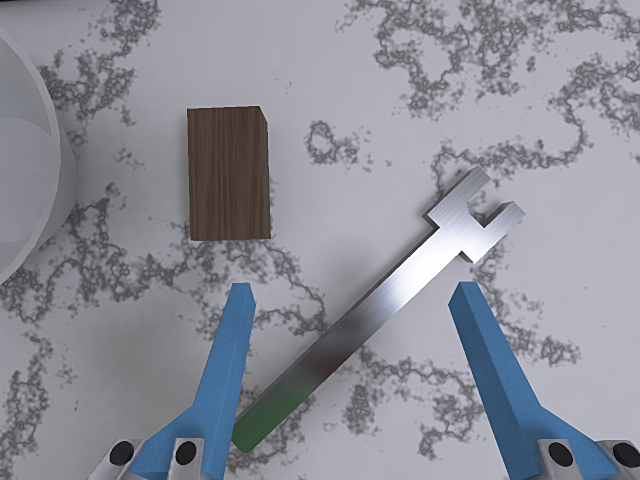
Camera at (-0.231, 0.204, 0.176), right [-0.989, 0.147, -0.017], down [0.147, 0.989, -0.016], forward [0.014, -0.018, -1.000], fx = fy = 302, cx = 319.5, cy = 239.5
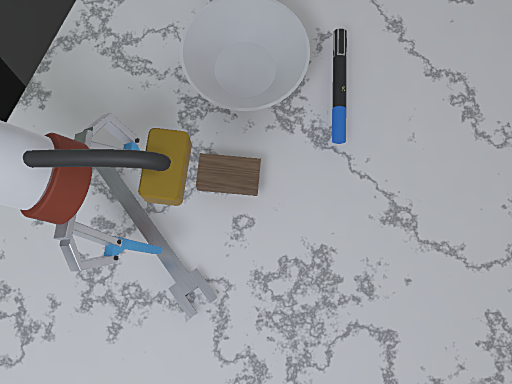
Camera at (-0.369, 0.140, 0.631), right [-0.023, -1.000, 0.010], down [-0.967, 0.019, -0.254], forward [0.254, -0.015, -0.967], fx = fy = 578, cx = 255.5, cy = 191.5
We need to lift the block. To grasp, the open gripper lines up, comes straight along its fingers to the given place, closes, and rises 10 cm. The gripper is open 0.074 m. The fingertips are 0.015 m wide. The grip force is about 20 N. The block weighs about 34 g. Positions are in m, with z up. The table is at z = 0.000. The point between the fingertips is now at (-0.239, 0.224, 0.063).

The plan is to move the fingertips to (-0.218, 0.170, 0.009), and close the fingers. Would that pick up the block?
No

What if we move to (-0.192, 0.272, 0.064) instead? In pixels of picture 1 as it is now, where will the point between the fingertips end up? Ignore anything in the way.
(245, 441)

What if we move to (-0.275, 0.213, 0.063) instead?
(446, 251)
